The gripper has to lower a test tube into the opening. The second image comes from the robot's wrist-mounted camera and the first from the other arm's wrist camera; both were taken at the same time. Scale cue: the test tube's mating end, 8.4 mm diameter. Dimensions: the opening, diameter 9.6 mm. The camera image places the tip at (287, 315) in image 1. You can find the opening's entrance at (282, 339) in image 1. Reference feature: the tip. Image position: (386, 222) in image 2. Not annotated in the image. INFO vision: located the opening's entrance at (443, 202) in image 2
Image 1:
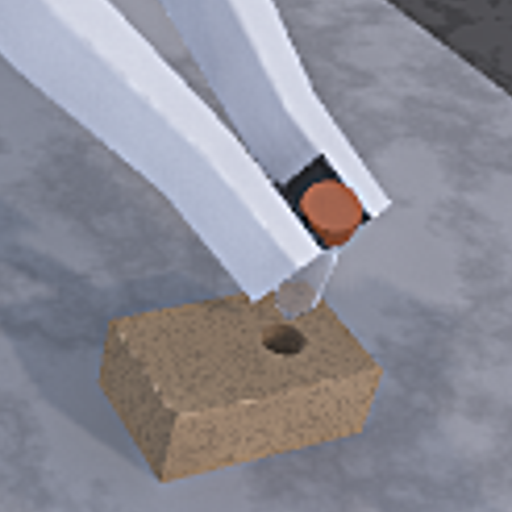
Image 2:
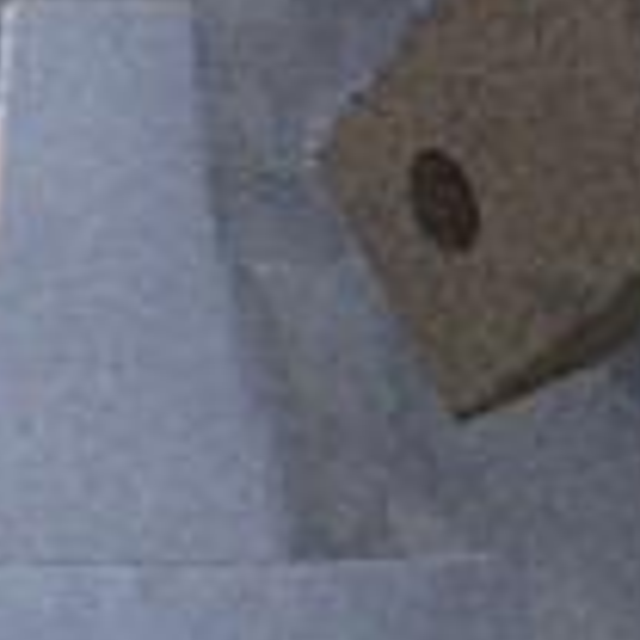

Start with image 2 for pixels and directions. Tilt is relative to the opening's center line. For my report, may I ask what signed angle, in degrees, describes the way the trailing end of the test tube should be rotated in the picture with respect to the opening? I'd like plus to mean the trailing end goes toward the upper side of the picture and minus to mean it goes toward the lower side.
-19°

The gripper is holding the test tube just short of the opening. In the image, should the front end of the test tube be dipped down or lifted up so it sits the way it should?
up

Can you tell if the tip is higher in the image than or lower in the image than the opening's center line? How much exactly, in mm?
0 mm

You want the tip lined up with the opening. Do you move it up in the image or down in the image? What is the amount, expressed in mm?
0 mm

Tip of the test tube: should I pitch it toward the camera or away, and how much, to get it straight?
Toward, 5°

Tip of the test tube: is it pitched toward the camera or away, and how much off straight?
Away, 5°
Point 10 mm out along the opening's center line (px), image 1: (293, 300)
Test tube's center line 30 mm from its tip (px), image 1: (322, 229)
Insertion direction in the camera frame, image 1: [-0.10, 0.75, 0.66]
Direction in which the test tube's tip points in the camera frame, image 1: [-0.05, 0.49, 0.87]
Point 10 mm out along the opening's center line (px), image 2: (349, 236)
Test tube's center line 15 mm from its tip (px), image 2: (231, 210)
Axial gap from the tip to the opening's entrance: 6 mm
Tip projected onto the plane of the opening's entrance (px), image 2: (445, 201)
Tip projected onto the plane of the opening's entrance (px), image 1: (280, 339)
